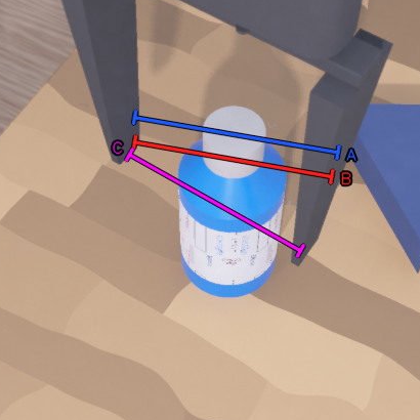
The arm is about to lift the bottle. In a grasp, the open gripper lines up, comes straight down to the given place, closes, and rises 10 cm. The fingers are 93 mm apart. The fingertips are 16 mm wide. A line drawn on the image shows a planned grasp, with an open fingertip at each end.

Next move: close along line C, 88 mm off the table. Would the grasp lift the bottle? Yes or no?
No
